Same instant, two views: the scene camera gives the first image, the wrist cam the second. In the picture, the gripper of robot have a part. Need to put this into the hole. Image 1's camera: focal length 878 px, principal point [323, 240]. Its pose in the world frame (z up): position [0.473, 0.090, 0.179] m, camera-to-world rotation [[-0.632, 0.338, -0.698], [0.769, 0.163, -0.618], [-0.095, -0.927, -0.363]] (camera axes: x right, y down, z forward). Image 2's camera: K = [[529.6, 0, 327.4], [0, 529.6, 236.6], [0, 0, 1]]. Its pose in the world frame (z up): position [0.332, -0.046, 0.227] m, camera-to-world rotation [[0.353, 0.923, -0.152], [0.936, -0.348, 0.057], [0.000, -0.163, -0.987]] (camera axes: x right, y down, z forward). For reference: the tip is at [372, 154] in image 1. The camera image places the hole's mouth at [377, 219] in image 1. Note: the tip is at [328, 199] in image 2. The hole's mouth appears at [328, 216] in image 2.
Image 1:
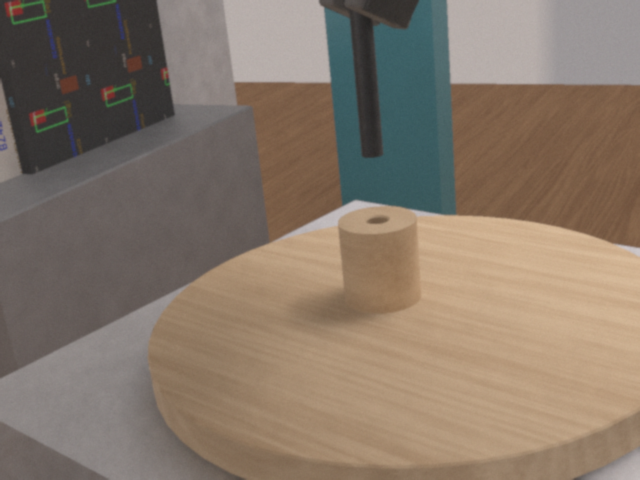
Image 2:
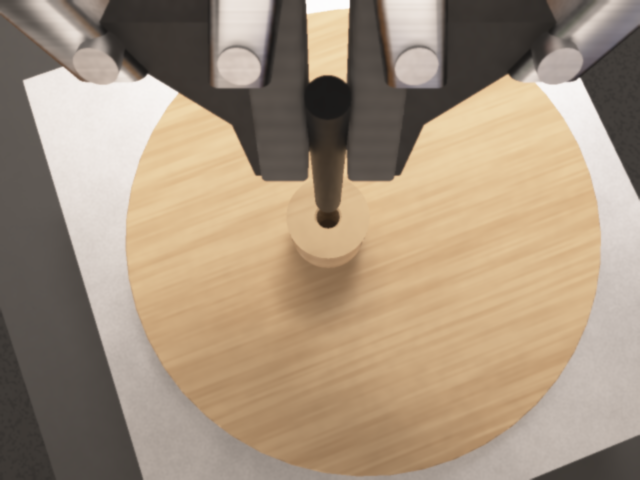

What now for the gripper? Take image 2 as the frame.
It's lined up and straight, so slide it straight in.
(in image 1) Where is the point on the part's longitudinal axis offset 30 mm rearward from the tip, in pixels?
[362, 31]
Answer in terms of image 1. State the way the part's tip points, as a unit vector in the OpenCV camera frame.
[0.10, 0.93, 0.36]
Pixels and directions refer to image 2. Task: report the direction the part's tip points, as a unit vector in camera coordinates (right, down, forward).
[0.00, 0.16, 0.99]
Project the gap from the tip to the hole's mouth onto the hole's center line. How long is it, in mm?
16.9 mm
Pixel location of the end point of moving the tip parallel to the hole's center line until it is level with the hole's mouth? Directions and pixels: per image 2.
[327, 216]
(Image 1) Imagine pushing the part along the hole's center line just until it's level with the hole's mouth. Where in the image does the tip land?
[377, 219]
